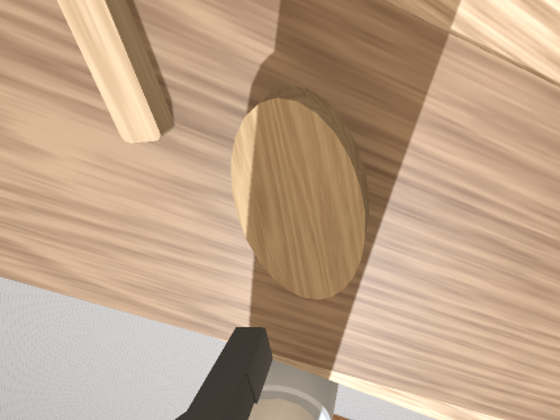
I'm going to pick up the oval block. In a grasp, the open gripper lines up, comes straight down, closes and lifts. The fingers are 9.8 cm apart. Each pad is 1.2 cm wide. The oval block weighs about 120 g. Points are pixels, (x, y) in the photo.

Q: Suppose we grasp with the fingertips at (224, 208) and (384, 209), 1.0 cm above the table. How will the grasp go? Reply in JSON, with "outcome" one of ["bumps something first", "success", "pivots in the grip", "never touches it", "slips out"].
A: {"outcome": "success"}
